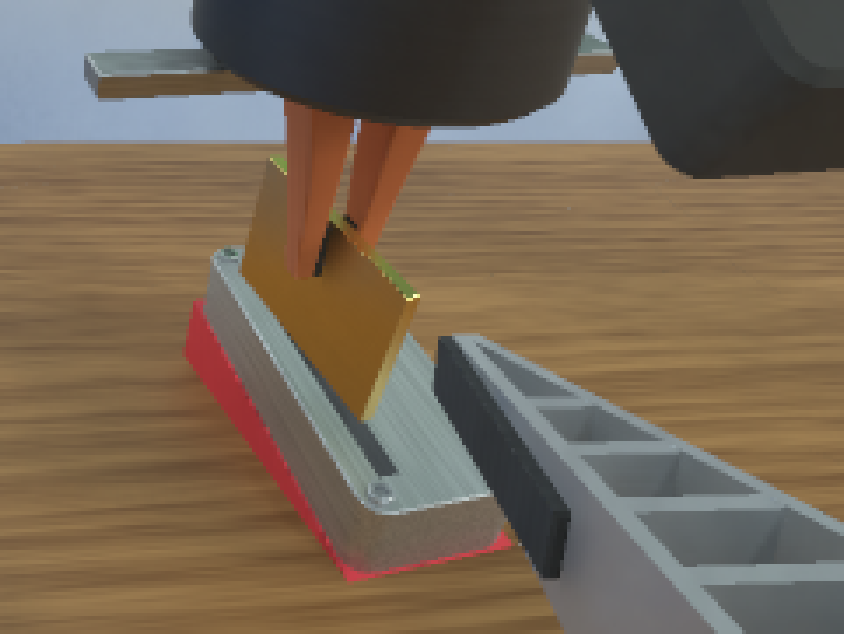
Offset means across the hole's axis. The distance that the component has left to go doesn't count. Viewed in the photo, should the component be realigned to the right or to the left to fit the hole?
Right

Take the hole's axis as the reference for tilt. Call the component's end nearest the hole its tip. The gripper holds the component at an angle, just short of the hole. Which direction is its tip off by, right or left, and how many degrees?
Left, 3.1 degrees

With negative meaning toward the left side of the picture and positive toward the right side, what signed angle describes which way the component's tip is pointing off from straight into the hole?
-3.1°

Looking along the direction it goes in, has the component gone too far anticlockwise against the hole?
Yes

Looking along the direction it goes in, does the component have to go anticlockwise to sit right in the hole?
No

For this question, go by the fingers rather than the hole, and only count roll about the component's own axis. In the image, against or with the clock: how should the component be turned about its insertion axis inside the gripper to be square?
with the clock

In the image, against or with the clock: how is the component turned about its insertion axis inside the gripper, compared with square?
against the clock

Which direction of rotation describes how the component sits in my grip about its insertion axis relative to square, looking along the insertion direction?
Counterclockwise

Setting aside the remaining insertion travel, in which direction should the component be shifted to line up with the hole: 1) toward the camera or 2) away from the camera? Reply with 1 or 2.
1
